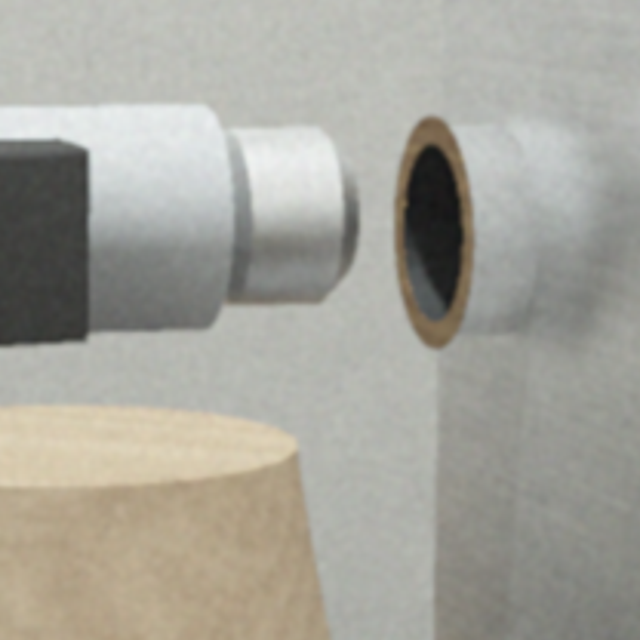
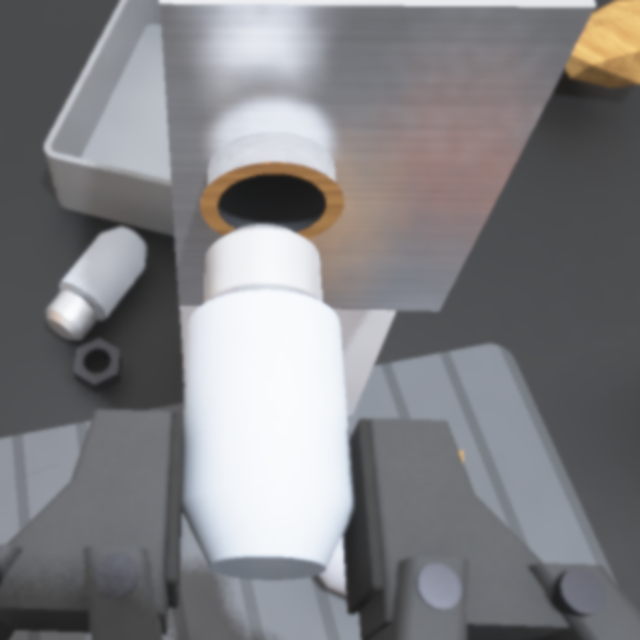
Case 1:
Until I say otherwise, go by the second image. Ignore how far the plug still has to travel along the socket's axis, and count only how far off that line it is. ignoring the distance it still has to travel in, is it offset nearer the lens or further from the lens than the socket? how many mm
nearer the lens, 1.8 mm
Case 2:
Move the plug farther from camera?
Yes
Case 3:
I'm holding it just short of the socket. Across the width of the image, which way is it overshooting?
To the left.
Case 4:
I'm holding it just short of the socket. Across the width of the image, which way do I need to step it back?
To the right.
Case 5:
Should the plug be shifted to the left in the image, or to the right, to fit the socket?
It should be shifted to the right.
